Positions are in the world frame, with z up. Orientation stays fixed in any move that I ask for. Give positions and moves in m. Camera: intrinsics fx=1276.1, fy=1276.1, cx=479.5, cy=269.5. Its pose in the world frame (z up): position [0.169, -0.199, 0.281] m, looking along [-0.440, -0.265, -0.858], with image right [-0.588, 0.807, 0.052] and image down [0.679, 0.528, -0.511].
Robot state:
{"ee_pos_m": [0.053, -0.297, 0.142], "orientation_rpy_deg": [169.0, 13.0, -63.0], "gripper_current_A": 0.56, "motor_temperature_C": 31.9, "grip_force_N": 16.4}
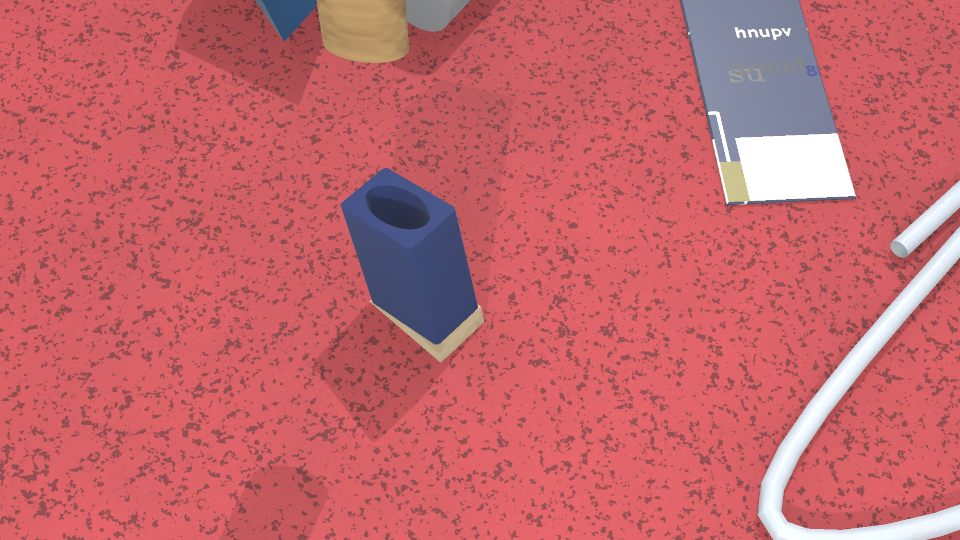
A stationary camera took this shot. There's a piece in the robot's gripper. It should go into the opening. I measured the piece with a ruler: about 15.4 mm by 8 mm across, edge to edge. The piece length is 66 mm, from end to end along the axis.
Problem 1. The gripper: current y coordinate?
-0.297
